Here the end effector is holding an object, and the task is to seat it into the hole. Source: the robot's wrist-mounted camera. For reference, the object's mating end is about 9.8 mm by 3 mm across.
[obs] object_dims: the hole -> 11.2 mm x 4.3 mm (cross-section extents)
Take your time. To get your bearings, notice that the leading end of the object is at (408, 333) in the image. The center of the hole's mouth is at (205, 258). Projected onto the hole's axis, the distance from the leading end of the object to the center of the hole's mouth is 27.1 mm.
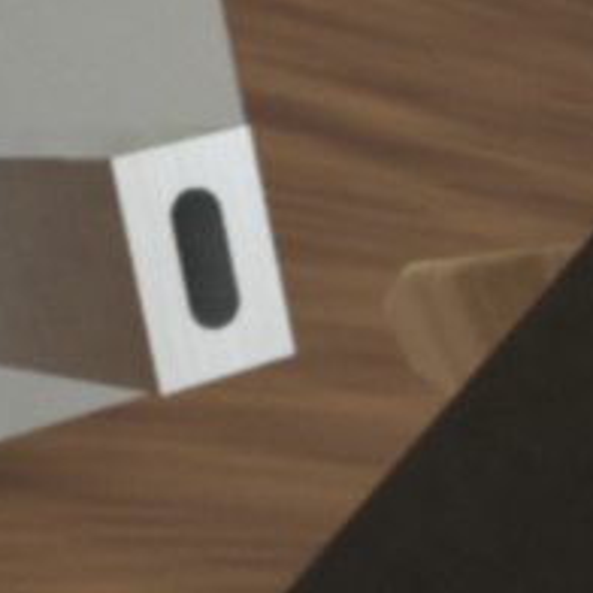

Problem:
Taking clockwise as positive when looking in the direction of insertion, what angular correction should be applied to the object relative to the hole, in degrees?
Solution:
13°

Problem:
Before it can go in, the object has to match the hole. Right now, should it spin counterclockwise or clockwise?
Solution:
clockwise

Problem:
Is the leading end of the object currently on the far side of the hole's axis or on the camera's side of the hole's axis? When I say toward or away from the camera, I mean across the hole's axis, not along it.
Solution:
Far side

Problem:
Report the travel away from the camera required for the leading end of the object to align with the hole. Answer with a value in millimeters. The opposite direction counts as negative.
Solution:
-1.8

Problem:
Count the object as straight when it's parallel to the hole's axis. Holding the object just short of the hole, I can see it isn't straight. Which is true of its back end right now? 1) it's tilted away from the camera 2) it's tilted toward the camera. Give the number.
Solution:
2

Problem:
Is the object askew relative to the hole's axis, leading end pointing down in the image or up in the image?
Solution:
Down

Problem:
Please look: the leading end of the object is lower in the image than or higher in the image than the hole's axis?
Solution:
Lower

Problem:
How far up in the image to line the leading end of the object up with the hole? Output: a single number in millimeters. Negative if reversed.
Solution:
+3.9
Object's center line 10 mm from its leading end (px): (485, 327)
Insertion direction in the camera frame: [-0.66, 0.00, 0.76]
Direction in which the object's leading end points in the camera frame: [-0.63, 0.10, 0.77]
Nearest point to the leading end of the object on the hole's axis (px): (391, 273)
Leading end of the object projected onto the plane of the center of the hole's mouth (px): (220, 311)
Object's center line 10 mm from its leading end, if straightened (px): (489, 342)
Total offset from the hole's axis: 4.3 mm
